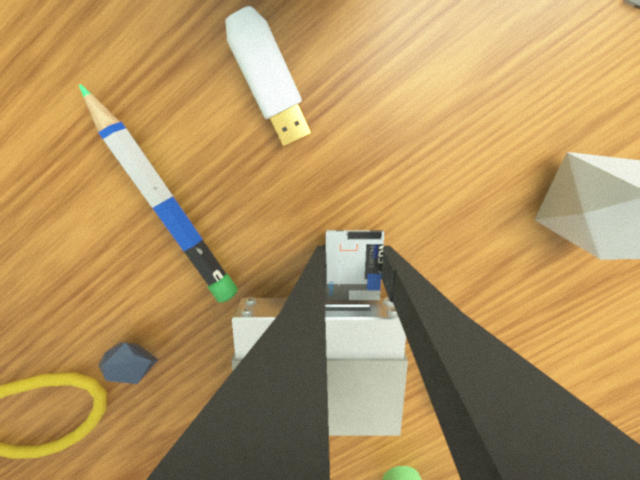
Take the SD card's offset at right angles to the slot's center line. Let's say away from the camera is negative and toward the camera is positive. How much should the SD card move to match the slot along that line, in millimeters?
+5.7 mm

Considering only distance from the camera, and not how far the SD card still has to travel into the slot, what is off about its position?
It is too far from the camera

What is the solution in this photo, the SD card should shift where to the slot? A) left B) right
A

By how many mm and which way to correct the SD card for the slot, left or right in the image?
5.6 mm left
